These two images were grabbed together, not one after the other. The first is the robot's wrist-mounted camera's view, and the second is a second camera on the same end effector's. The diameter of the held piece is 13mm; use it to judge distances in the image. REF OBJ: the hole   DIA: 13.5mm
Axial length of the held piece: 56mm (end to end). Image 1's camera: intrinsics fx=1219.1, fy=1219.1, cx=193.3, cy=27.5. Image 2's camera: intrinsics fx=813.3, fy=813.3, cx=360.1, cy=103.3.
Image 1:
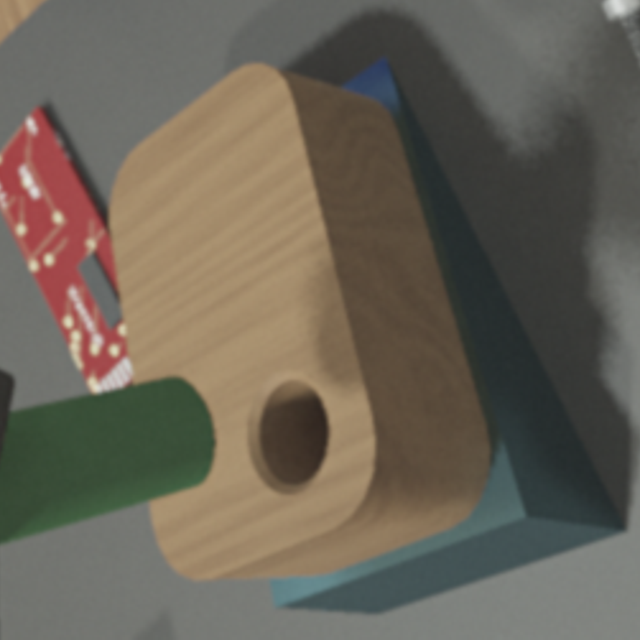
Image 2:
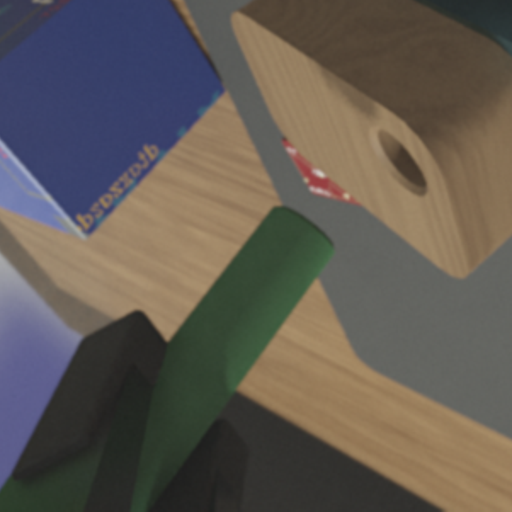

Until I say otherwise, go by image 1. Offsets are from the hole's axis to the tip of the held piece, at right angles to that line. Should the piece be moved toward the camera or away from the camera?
away from the camera

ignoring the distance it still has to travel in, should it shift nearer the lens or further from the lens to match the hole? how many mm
further from the lens, 5.0 mm

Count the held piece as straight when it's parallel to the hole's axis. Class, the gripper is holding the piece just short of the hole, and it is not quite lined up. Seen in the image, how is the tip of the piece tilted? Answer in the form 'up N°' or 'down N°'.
up 14°

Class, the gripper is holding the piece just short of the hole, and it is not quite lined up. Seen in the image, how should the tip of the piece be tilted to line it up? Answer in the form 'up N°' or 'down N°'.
down 14°

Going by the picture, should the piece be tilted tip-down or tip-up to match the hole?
tip-down

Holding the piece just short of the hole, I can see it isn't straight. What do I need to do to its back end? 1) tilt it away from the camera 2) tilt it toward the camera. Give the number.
2
